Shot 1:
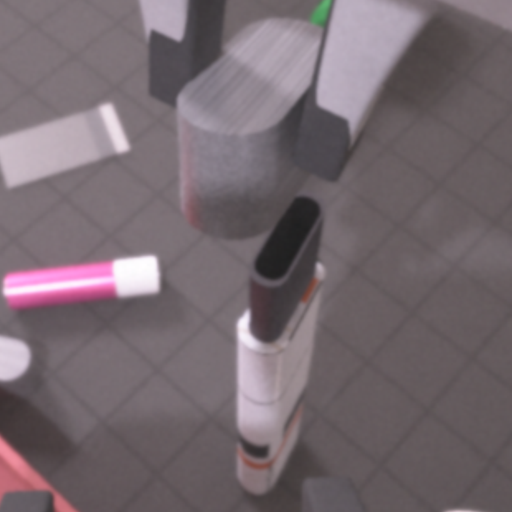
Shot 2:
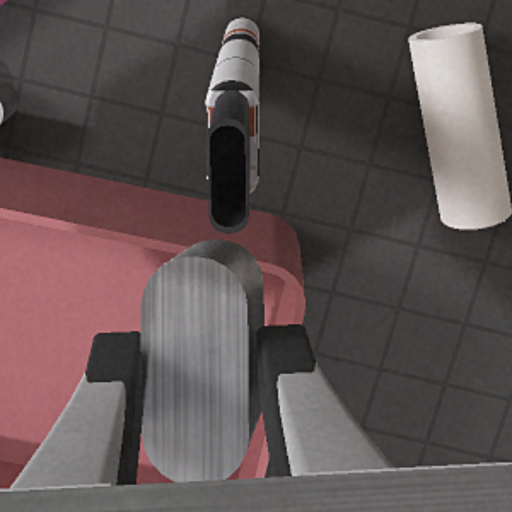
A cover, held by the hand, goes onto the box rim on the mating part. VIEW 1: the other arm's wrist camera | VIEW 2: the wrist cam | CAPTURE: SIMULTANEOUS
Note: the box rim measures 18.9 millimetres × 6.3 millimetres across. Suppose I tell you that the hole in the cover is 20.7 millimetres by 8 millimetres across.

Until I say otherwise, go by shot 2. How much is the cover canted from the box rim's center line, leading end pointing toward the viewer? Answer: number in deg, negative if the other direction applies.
-13.6

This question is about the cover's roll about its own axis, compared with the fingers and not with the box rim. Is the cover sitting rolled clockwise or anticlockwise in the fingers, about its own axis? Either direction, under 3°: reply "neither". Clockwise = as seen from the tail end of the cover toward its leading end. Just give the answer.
neither

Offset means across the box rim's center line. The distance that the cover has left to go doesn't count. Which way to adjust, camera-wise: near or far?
Near.

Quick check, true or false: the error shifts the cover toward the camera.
False

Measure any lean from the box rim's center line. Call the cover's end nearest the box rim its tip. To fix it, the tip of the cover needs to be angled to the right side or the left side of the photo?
It needs to be angled to the left side.

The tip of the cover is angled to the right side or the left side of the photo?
It is angled to the right side.
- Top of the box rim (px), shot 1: (288, 237)
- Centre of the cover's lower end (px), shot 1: (256, 176)
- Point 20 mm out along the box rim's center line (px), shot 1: (295, 162)
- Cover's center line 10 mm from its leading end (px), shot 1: (258, 108)
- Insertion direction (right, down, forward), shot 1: [0.02, 0.51, 0.86]
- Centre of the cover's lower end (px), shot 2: (218, 337)
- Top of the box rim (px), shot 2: (228, 177)
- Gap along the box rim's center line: 30.8 mm
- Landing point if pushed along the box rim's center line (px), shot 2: (227, 243)
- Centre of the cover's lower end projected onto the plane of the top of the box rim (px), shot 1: (253, 292)

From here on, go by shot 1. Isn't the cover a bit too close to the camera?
Yes

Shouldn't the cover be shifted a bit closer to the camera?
No

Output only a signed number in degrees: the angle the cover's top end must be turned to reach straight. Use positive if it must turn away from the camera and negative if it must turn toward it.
-16.0

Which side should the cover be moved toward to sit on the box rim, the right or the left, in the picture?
right

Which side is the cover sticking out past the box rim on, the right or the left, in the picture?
left
